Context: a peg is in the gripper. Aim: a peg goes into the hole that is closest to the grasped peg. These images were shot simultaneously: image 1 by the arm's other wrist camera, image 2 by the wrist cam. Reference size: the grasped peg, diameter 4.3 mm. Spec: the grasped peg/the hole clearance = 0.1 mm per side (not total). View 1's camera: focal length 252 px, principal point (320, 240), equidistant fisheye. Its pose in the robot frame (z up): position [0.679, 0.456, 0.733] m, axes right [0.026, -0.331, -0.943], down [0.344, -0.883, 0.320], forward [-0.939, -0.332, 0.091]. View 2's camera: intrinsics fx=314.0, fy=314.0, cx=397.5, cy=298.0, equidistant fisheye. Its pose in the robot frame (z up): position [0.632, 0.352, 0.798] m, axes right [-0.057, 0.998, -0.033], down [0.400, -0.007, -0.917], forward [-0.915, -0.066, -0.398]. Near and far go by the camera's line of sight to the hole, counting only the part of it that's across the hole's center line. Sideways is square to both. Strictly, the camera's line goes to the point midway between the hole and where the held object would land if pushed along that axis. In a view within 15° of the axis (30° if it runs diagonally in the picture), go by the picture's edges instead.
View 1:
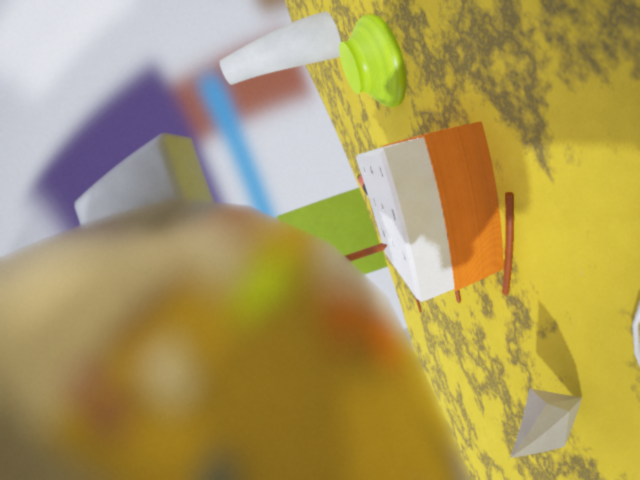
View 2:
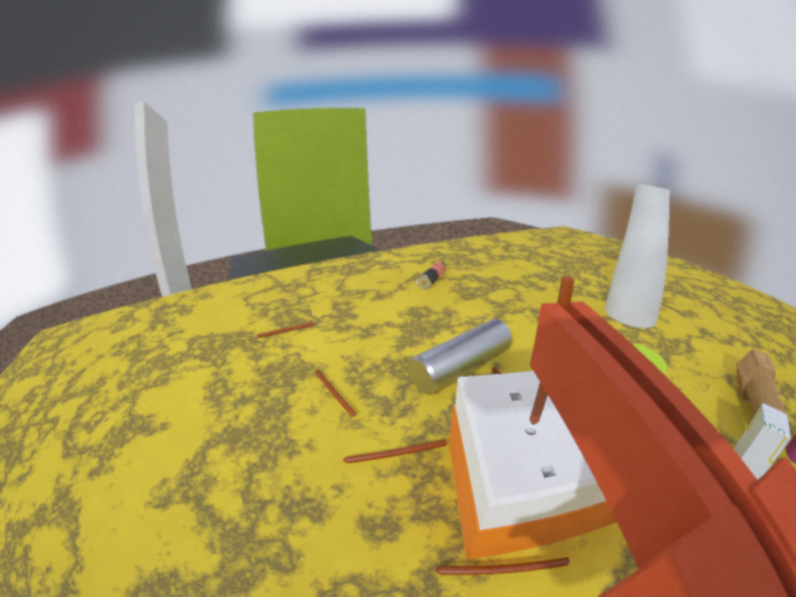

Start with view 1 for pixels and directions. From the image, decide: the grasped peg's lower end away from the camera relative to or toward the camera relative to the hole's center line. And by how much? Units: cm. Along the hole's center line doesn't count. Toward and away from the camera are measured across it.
0.0 cm

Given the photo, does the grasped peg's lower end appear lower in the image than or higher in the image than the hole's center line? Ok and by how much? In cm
0.0 cm
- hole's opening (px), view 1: (392, 243)
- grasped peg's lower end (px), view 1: (387, 245)
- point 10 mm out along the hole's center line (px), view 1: (376, 248)
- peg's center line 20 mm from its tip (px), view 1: (353, 256)
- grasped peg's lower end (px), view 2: (532, 424)
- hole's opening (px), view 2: (530, 430)
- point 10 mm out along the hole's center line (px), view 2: (536, 412)
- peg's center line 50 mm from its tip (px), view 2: (563, 305)
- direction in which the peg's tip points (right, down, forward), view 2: [0.03, 0.92, 0.40]
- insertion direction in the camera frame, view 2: [0.03, 0.92, 0.40]
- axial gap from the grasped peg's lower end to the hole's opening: 0.3 cm
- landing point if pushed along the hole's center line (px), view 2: (531, 430)
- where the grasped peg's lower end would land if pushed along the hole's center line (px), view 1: (392, 243)
